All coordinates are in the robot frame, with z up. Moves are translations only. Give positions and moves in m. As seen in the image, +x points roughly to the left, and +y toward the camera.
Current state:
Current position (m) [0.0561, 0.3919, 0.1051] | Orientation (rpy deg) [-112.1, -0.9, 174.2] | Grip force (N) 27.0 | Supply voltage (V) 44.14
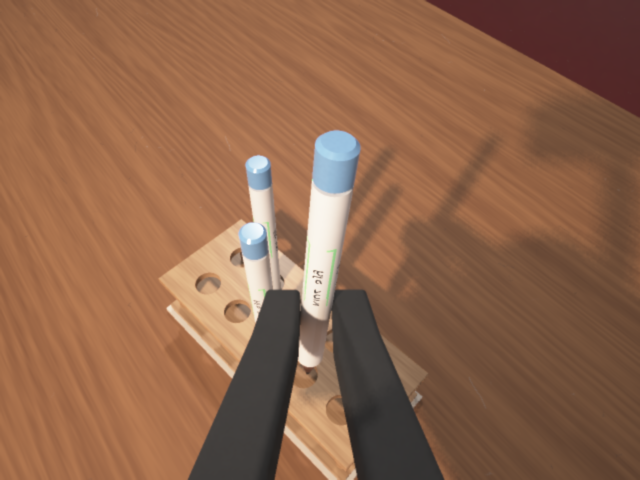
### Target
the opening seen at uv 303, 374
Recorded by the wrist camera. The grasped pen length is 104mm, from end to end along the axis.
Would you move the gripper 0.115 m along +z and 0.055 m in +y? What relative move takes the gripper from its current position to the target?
[0.0000, 0.0550, 0.1150]

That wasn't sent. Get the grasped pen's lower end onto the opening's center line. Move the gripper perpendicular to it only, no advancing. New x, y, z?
[0.0568, 0.3805, 0.1051]
